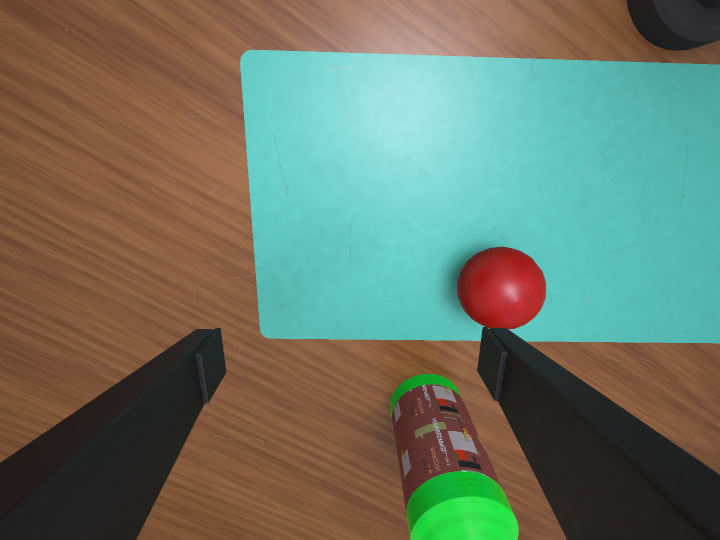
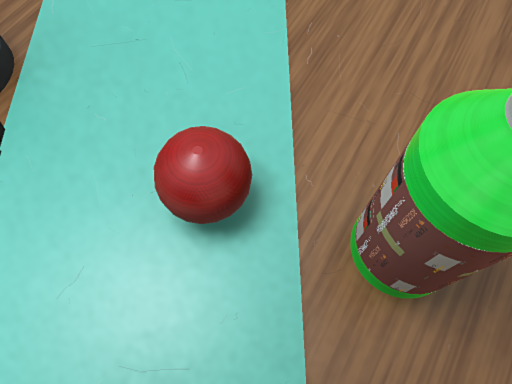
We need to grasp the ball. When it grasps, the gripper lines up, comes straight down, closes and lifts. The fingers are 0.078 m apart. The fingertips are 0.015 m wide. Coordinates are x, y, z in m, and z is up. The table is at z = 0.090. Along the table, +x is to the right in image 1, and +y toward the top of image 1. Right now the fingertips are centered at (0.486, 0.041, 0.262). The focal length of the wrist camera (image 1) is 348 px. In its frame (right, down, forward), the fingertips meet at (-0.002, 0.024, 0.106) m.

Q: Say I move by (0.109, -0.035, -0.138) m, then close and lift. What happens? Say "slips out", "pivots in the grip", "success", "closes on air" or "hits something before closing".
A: success

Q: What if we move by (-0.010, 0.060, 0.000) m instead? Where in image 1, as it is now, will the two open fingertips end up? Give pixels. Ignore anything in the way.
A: (154, 138) and (465, 141)

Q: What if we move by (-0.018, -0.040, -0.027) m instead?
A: (214, 400) and (404, 398)

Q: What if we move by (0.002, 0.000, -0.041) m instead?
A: (262, 297) and (449, 297)

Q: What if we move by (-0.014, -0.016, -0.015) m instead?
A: (206, 366) and (423, 364)

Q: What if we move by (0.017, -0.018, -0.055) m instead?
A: (306, 321) and (471, 320)

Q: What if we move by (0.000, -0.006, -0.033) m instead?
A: (254, 320) and (449, 319)

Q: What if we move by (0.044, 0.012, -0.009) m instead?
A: (366, 299) and (606, 298)
